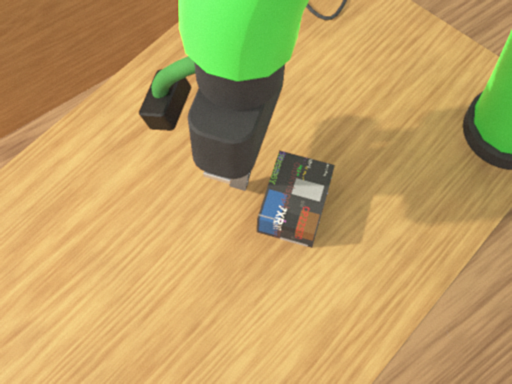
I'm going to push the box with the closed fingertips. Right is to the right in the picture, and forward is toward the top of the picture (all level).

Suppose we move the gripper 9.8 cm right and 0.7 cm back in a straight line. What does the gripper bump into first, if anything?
The box
